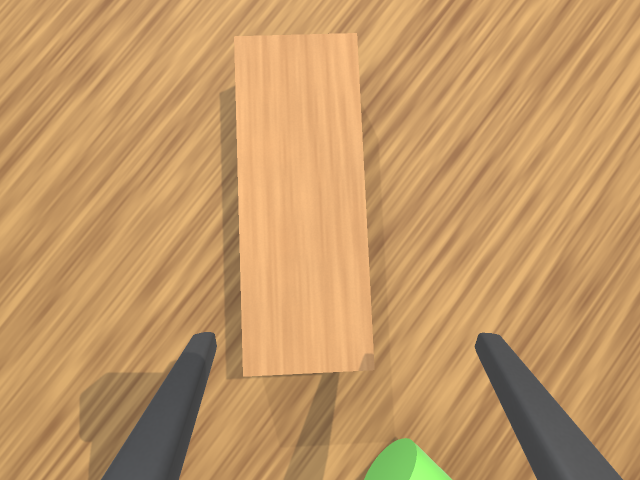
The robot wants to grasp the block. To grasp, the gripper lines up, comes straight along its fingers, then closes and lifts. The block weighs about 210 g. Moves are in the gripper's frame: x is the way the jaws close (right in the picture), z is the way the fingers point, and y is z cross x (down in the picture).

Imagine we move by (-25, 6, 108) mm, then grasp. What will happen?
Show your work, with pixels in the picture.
Open fingertips: (216, 197) and (352, 199)
Their height above the table: 8 mm
Way in: a finger hits the block at (362, 242).
Answer: A finger hits the block on the way in.

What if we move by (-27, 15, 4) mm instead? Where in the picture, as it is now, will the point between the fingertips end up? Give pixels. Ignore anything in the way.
(257, 366)

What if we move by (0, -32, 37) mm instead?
(343, 183)

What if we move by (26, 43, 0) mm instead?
(416, 431)

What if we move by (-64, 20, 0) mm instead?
(134, 387)
